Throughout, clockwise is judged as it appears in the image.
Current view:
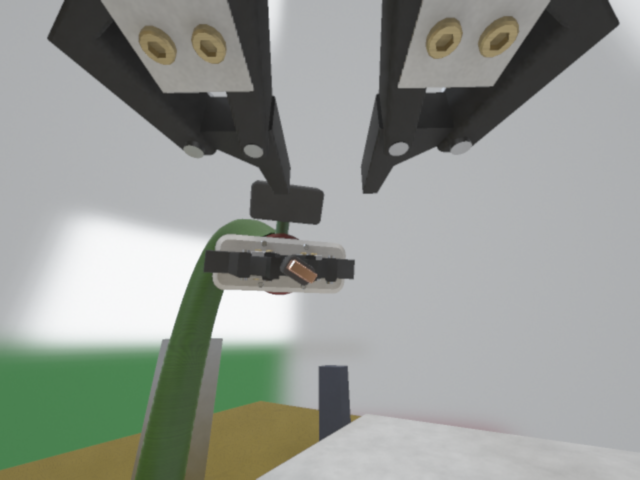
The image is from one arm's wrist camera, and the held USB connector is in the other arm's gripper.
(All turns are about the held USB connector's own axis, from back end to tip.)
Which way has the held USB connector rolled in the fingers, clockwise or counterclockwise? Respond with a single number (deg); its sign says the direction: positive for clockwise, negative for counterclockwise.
29
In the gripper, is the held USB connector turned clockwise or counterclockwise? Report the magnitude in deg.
Clockwise, 29°
